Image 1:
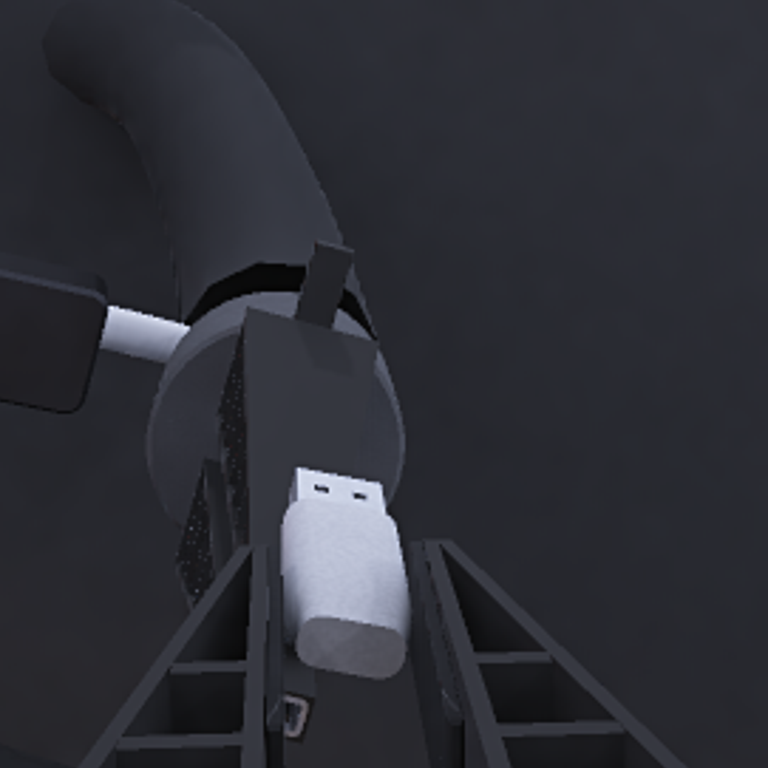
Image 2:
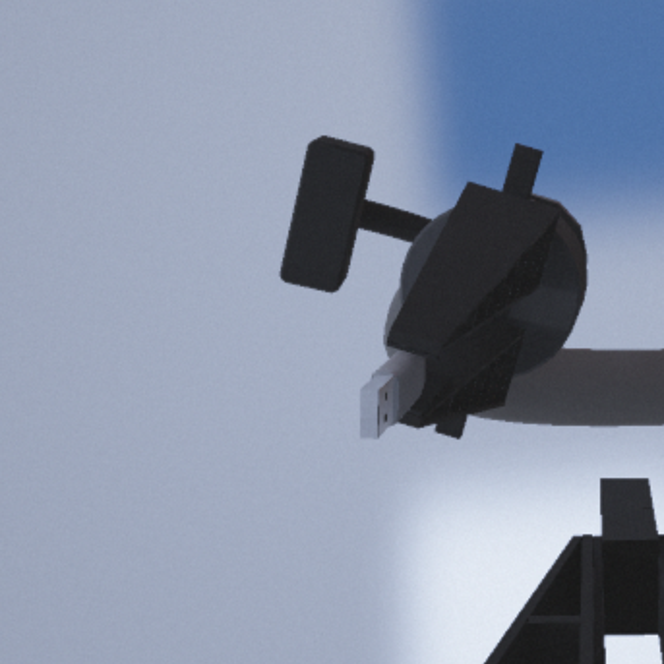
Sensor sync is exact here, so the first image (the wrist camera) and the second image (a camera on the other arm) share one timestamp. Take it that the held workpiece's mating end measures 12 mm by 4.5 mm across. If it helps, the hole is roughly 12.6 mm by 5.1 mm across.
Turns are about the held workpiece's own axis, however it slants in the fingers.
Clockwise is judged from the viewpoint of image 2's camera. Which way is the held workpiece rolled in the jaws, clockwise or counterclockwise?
counterclockwise

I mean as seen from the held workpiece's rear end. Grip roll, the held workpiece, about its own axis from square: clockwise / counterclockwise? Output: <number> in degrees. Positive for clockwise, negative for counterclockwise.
13

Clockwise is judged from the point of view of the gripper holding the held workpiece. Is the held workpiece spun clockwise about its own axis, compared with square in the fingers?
yes

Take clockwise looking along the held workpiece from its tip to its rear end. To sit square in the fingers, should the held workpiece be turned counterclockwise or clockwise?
clockwise
